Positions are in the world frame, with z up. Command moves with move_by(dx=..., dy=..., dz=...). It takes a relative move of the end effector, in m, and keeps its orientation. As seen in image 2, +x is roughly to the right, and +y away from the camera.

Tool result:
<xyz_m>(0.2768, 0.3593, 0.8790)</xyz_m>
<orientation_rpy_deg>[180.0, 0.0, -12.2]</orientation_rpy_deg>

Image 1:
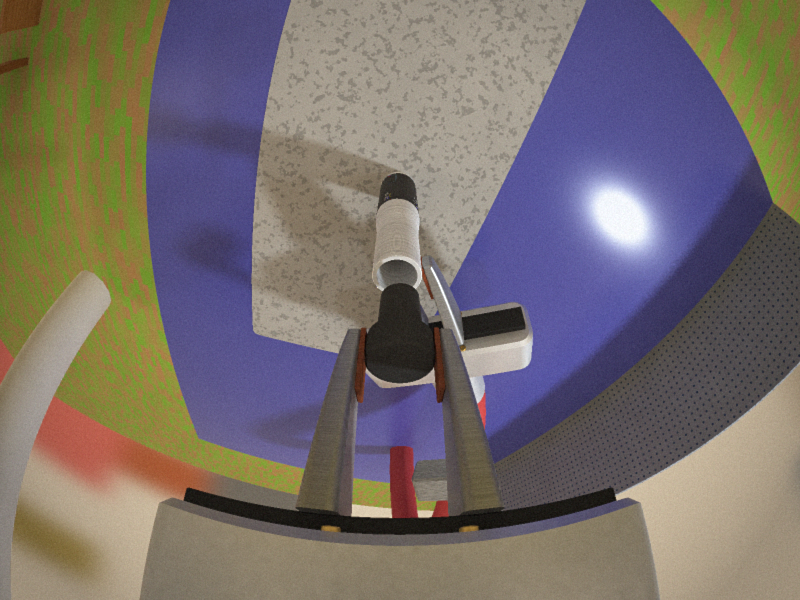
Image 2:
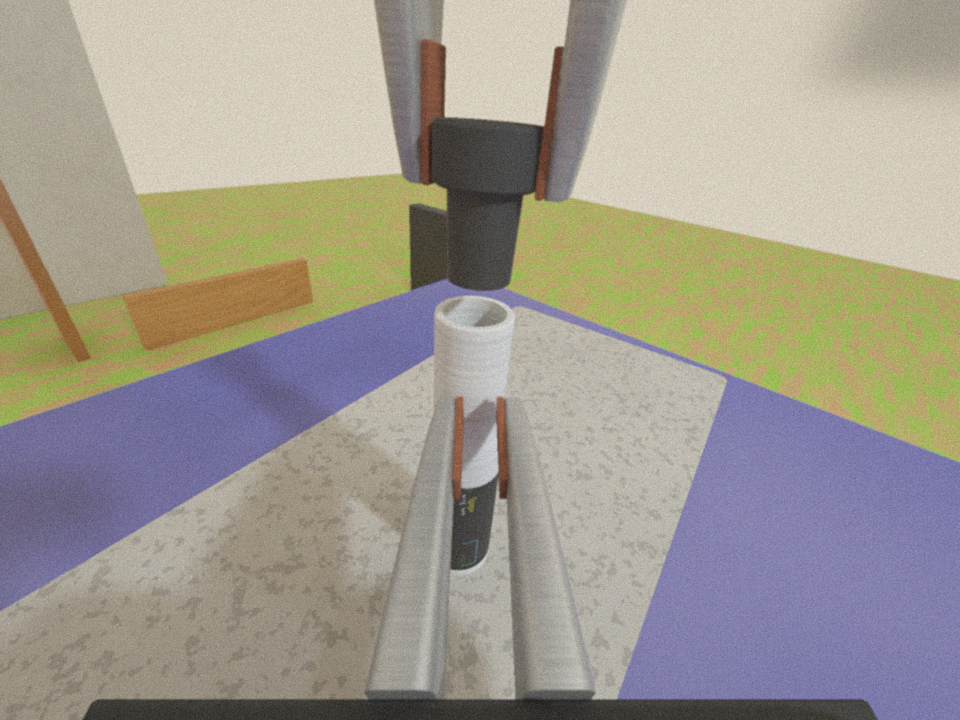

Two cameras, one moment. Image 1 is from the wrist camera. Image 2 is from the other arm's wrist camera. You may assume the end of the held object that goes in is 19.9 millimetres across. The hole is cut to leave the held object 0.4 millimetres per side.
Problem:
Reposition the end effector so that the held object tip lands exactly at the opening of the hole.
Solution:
move_by(dx=-0.0007, dy=0.0038, dz=-0.0125)
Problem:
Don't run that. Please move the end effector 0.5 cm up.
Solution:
move_by(dx=0.0000, dy=0.0000, dz=0.0050)
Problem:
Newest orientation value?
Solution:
[180.0, 0.0, -12.2]
